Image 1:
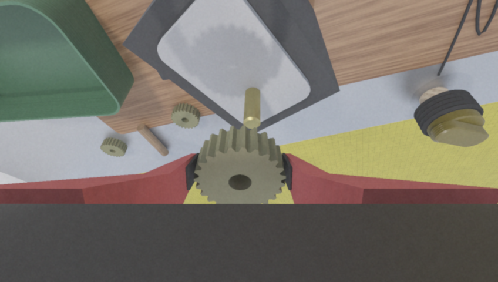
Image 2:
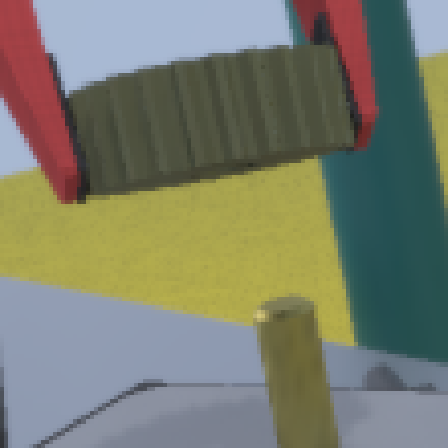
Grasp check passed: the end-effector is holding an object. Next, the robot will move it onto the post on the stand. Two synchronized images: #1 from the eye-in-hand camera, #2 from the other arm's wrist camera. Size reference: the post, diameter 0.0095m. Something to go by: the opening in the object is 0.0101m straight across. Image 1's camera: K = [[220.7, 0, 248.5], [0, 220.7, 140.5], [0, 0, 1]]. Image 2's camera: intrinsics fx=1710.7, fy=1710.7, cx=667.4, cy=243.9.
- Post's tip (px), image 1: (251, 124)
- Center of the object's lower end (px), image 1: (240, 159)
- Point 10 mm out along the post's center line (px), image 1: (251, 139)
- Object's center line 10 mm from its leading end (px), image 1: (240, 174)
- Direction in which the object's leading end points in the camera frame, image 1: [0.00, -0.62, 0.79]
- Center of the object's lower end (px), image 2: (224, 170)
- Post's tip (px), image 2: (282, 303)
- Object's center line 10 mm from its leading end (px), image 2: (209, 104)
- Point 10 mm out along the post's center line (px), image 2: (270, 241)
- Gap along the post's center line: 22.3 mm
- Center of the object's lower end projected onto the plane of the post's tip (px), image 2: (252, 311)
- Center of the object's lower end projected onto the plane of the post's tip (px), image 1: (243, 124)

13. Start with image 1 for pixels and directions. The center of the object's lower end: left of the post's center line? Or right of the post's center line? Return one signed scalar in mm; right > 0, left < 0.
-4.7

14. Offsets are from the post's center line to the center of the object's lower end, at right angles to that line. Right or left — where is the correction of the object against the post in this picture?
Right

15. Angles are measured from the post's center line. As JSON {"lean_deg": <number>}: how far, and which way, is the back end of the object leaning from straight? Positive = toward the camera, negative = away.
{"lean_deg": 15}
